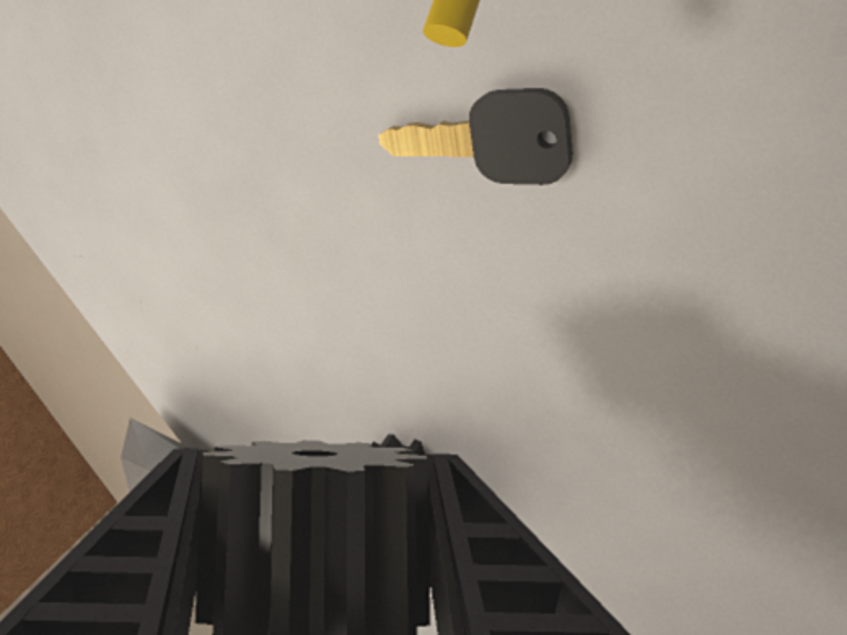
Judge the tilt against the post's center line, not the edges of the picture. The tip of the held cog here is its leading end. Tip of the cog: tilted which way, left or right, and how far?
19° to the left

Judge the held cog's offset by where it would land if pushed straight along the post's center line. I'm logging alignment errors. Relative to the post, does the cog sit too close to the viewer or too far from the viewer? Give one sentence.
It sits too far from the viewer.
